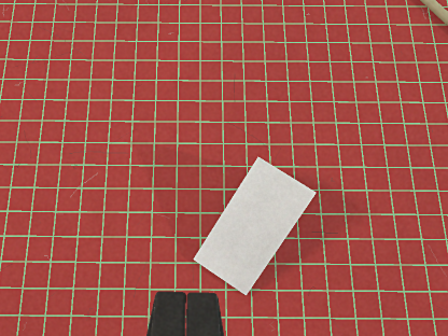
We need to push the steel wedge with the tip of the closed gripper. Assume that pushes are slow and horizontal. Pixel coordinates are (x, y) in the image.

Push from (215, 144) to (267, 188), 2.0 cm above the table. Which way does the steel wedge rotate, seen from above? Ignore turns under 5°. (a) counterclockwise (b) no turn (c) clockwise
c
